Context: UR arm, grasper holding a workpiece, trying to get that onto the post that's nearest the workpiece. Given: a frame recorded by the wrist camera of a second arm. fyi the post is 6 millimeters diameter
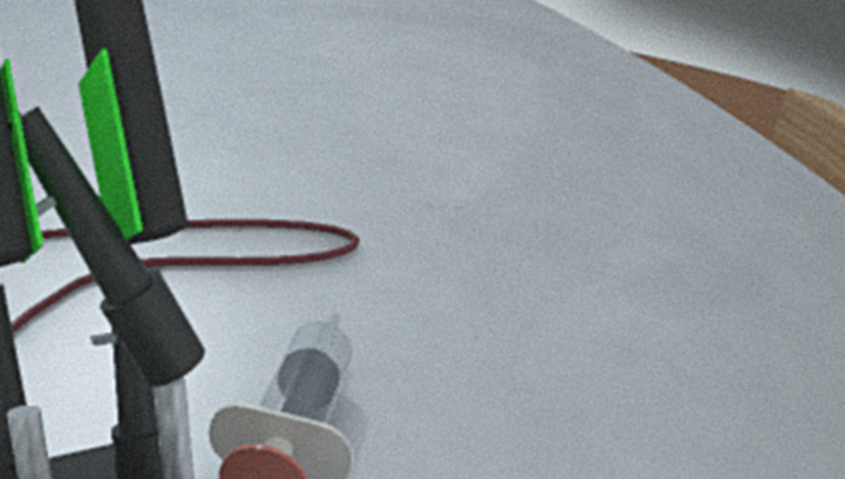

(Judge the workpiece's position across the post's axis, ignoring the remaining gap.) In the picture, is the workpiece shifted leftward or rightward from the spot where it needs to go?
It's shifted rightward.
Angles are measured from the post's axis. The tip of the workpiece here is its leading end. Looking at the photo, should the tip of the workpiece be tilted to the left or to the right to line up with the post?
To the left.
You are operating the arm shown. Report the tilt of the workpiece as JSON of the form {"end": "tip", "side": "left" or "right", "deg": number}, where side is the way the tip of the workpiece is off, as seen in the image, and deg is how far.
{"end": "tip", "side": "right", "deg": 24}
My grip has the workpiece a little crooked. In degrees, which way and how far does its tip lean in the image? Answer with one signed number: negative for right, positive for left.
-24°
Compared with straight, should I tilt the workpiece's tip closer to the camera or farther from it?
Closer to the camera.
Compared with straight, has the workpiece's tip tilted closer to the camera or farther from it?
Farther from the camera.
